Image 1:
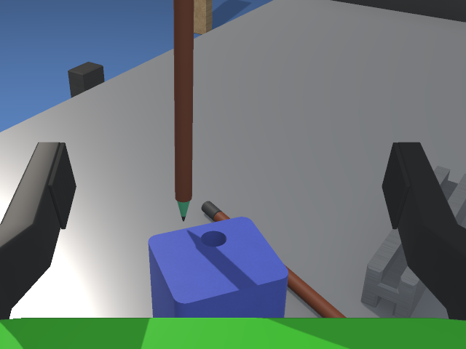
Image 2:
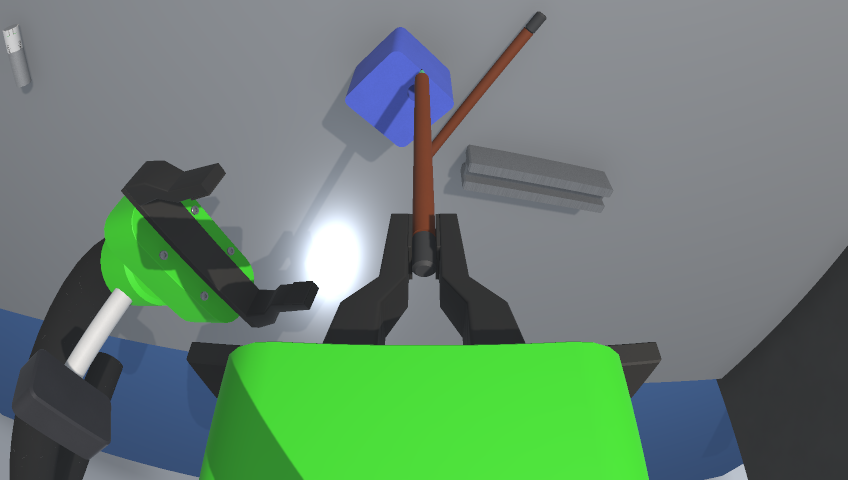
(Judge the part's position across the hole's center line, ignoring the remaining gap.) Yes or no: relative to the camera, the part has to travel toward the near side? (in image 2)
No

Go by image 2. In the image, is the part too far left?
No

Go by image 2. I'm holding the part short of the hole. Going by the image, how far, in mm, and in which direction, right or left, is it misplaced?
2.1 mm, right
